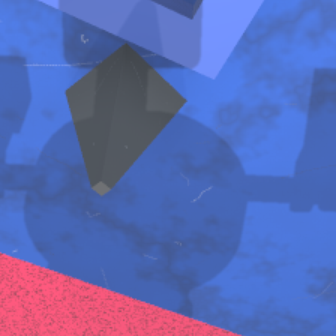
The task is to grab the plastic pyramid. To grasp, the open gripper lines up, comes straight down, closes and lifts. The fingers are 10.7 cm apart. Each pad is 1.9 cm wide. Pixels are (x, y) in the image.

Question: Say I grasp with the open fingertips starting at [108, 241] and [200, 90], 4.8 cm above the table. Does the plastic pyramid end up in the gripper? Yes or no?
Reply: No
